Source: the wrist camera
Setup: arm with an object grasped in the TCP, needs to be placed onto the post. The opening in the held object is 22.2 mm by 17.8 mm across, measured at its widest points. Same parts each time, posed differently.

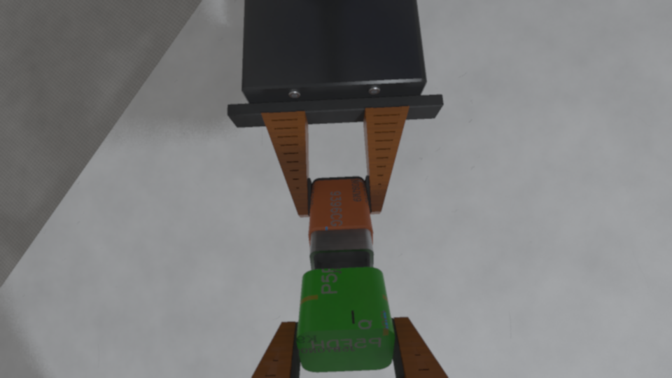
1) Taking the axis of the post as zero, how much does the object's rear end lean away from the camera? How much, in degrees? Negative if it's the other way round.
0
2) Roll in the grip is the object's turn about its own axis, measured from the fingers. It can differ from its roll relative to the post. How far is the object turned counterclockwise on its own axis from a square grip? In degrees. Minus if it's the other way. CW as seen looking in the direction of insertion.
0
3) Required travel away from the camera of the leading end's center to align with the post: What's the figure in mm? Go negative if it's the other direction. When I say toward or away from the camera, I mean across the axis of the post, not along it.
0
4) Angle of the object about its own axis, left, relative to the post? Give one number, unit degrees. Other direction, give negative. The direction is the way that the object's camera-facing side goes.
0
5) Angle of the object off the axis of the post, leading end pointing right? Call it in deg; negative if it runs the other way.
0
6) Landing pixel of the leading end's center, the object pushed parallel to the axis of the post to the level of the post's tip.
(342, 267)

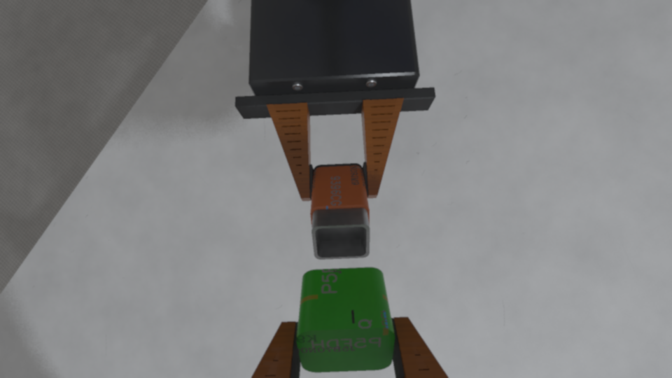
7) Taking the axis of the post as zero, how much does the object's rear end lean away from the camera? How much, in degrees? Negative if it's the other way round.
0
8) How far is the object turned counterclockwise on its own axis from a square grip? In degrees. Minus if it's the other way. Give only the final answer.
0
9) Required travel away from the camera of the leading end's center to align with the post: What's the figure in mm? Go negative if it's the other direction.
0
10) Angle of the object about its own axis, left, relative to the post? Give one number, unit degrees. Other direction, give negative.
0
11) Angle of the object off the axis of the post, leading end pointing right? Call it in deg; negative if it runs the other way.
0
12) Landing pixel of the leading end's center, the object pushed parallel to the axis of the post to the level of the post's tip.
(341, 242)

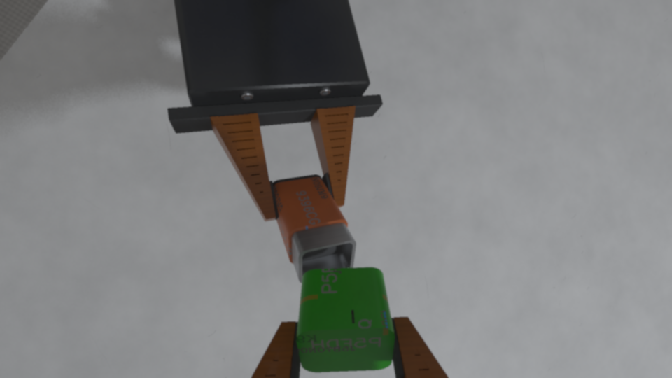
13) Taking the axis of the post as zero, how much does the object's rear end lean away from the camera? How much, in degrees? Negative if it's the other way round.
-8
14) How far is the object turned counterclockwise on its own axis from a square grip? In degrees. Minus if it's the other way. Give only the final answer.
0
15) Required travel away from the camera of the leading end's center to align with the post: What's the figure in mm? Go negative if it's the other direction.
3
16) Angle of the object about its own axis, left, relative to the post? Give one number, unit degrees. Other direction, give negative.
6
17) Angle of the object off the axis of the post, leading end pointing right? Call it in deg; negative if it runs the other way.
18
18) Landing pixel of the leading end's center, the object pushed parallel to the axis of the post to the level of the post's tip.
(327, 255)

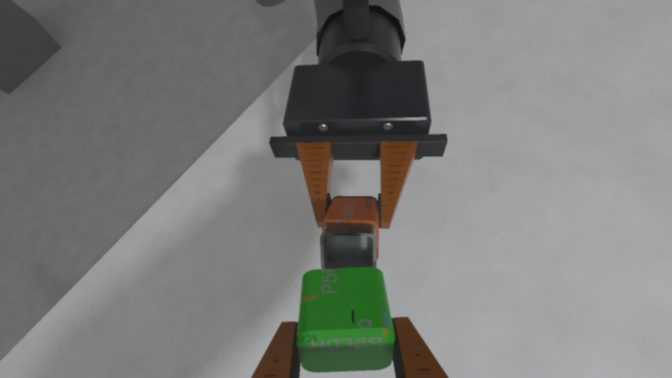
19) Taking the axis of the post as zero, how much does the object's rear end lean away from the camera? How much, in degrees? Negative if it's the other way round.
17
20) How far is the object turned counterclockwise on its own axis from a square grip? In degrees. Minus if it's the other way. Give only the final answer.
0
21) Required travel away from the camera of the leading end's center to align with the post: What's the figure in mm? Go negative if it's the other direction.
-2
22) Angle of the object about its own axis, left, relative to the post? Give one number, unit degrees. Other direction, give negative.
0
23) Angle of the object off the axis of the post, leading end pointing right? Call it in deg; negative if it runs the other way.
-9
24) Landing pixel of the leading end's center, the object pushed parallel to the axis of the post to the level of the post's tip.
(348, 258)

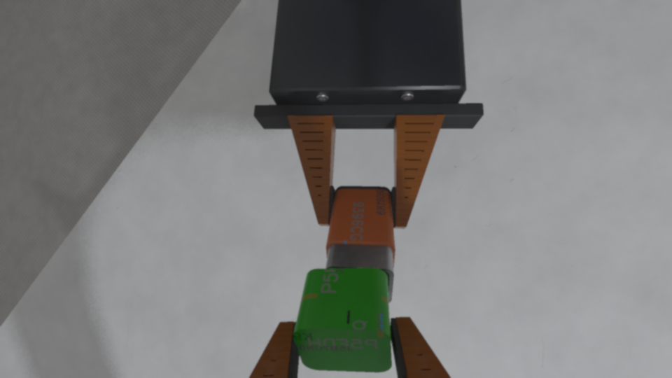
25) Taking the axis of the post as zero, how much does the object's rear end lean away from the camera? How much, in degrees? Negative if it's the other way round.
0
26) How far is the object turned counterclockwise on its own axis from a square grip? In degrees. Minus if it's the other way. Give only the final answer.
5
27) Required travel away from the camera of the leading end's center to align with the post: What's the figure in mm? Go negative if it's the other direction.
0
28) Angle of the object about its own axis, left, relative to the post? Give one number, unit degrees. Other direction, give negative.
5
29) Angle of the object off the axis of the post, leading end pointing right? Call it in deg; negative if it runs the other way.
0
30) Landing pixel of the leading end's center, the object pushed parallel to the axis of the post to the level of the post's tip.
(348, 285)

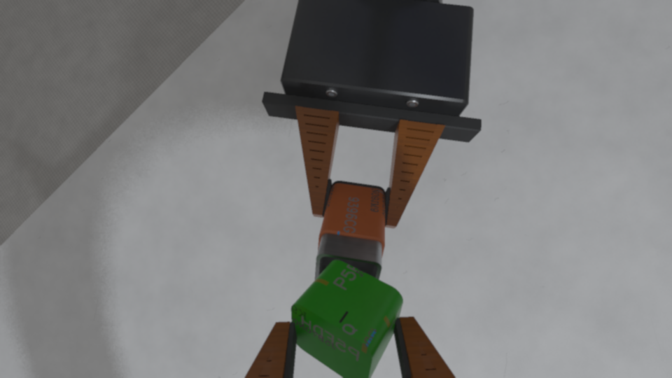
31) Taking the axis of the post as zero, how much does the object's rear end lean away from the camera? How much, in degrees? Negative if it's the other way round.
-1
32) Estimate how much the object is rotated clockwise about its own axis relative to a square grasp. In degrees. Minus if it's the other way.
6
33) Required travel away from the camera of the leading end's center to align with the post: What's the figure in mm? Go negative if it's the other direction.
0
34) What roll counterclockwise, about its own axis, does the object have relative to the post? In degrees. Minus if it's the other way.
2
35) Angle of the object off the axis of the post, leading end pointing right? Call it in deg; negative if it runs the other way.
25
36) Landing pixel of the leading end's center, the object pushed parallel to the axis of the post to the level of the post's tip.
(364, 278)

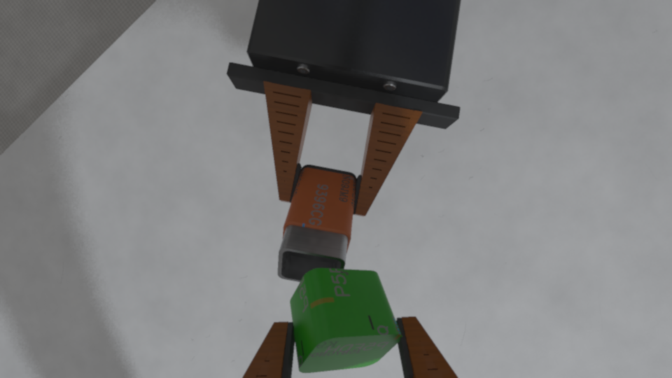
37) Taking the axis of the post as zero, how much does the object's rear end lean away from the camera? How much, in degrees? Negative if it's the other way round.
0
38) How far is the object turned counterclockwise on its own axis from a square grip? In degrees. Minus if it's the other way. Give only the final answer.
-26
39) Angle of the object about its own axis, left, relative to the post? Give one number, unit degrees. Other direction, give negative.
-14
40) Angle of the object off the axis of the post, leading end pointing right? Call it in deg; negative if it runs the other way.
-19
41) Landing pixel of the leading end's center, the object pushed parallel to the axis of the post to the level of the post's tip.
(336, 272)

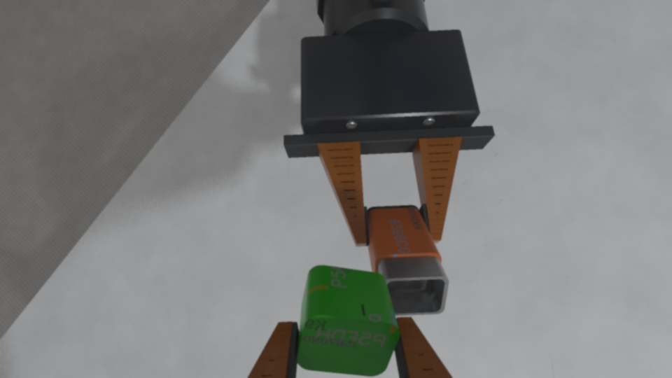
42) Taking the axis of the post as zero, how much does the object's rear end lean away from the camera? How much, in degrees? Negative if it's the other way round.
-2
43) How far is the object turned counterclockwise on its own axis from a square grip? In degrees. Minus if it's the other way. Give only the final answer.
-14
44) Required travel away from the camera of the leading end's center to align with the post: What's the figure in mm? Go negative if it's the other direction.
8
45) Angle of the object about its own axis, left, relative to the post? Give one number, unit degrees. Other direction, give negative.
-14
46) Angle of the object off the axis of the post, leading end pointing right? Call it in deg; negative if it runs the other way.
-2
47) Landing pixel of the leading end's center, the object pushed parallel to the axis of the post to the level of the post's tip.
(343, 290)
